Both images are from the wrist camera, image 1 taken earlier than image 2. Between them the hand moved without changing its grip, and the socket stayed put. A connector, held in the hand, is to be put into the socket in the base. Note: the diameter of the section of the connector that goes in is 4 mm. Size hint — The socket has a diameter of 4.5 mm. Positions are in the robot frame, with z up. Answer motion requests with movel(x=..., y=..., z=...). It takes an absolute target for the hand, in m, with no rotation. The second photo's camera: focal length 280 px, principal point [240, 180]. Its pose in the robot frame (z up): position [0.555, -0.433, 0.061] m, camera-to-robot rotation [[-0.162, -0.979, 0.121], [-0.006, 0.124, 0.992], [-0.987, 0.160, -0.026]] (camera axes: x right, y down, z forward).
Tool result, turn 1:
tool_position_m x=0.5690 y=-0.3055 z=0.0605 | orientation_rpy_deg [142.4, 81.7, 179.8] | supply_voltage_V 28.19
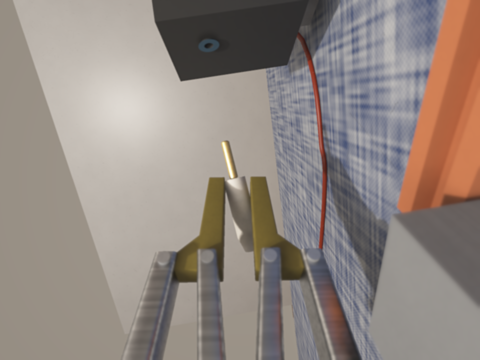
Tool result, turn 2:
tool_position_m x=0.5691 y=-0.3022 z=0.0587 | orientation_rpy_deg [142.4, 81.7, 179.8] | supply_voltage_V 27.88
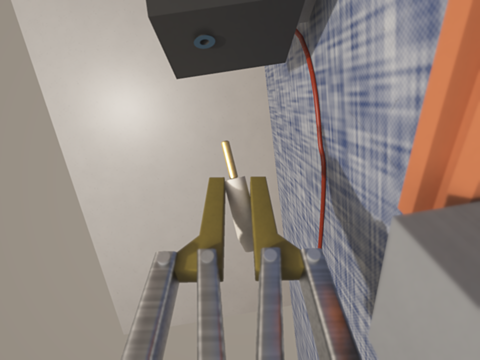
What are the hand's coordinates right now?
x=0.5691 y=-0.3022 z=0.0587

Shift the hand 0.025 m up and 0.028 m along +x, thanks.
movel(x=0.5971, y=-0.3022, z=0.0837)

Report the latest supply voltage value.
27.88 V
